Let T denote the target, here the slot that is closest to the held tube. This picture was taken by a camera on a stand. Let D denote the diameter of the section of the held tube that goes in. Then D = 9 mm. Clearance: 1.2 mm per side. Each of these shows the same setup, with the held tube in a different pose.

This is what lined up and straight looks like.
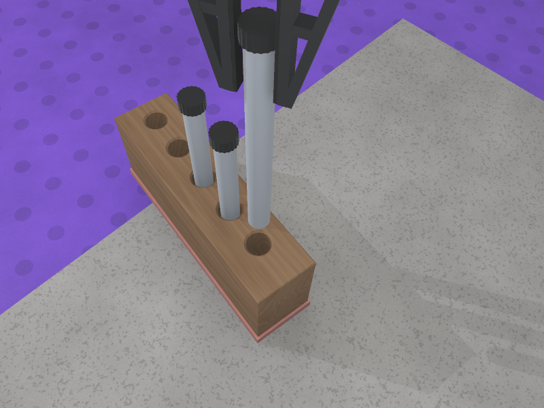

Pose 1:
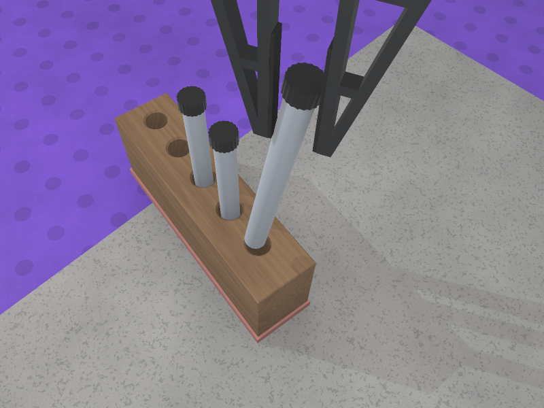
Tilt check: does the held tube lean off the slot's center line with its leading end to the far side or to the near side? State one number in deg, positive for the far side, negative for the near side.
+3
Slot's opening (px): (258, 242)
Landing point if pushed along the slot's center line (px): (255, 252)
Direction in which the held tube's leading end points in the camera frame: [-0.16, 0.48, 0.86]
